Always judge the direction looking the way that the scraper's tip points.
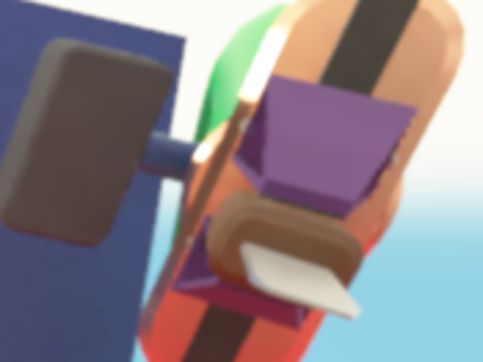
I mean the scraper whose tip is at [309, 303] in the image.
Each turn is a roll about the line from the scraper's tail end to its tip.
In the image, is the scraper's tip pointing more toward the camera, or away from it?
toward

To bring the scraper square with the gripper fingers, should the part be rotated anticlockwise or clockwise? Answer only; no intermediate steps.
clockwise
